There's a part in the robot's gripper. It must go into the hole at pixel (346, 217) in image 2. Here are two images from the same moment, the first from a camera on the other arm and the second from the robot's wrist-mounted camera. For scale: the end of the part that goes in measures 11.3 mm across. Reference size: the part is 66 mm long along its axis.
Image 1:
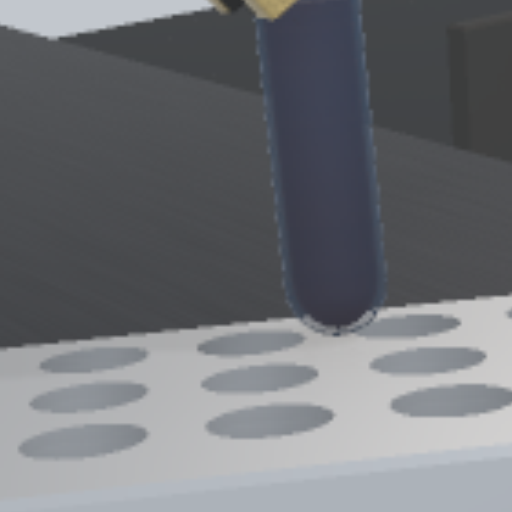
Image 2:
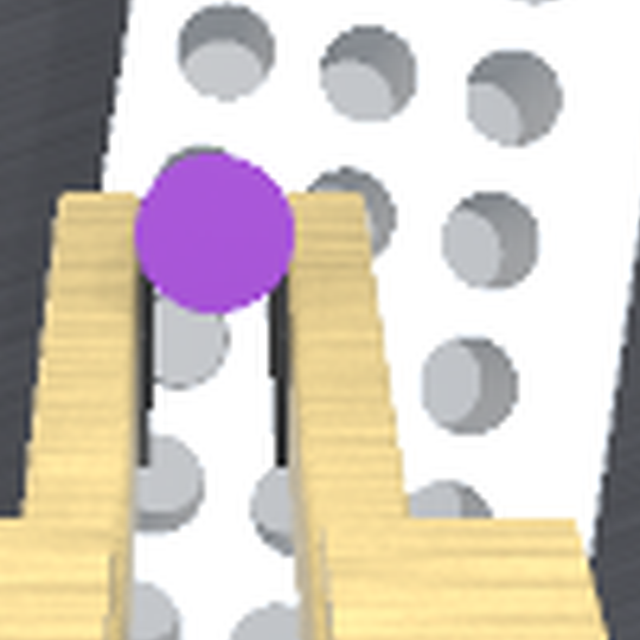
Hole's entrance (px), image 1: (428, 360)
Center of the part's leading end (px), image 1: (340, 333)
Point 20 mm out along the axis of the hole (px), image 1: (412, 168)
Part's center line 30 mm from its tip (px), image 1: (312, 60)
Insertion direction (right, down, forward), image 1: [0.09, 0.96, 0.26]
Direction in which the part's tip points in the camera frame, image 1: [0.10, 0.96, 0.27]
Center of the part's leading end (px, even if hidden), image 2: (206, 258)
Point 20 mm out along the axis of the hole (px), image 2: (361, 205)
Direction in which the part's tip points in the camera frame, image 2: [0.00, 0.03, 1.00]
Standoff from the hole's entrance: 0.4 mm
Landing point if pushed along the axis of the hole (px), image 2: (206, 259)
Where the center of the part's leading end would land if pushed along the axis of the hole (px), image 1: (341, 336)
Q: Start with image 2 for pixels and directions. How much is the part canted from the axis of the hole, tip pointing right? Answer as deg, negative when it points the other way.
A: 0
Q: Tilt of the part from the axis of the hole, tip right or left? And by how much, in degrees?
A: 0°
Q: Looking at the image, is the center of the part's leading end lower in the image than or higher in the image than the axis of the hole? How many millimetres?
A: Lower, 5.0 mm
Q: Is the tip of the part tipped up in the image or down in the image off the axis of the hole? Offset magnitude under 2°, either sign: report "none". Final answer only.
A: none
